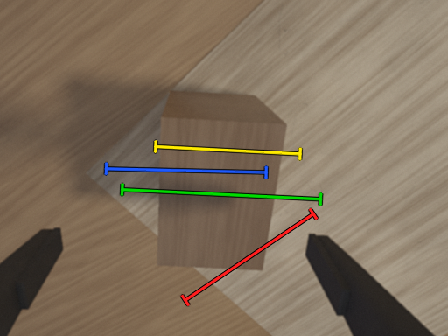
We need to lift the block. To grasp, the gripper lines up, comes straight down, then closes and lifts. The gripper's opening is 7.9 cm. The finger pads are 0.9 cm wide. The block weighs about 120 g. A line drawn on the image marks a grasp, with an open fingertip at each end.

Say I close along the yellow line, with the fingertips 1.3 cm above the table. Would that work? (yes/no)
yes
